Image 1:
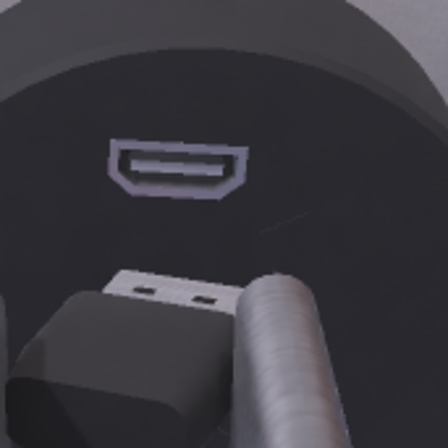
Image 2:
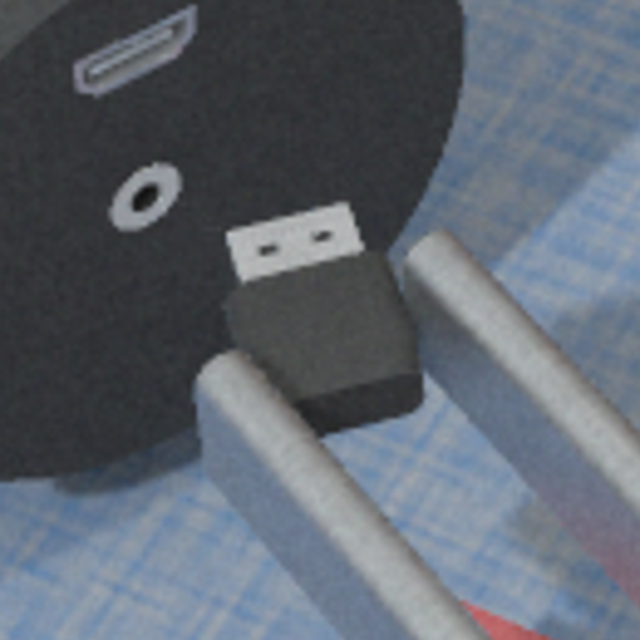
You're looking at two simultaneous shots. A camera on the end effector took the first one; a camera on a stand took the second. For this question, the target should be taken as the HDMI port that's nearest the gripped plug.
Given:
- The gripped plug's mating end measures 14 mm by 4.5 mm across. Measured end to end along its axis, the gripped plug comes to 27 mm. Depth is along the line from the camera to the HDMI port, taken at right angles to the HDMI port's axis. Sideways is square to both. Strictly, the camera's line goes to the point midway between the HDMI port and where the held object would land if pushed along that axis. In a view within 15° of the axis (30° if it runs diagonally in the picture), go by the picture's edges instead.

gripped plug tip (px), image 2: (287, 228)
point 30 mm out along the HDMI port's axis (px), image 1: (187, 281)

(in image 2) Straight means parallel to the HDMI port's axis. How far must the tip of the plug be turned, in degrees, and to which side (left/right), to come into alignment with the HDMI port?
18 degrees, left
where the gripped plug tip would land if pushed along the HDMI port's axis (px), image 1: (176, 177)
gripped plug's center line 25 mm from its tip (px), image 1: (99, 415)
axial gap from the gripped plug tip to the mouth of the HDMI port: 32.0 mm
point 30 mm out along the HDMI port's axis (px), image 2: (278, 212)
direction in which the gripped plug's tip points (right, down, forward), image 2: [-0.26, -0.67, 0.69]

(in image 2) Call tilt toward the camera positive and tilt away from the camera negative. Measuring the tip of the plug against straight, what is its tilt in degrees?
-9°

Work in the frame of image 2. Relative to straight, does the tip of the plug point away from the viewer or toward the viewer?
away
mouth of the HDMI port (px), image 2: (135, 55)
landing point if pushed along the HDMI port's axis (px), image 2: (135, 61)
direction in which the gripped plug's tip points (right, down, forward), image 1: [0.34, -0.41, 0.84]

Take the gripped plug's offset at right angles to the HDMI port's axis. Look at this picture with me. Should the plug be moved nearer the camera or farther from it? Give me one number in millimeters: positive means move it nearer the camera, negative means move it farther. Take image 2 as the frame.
+0.8 mm
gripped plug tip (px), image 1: (186, 298)
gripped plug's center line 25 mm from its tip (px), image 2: (343, 396)
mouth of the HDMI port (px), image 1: (177, 170)

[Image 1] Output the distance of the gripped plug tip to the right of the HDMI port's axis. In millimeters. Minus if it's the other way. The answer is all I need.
-0.2
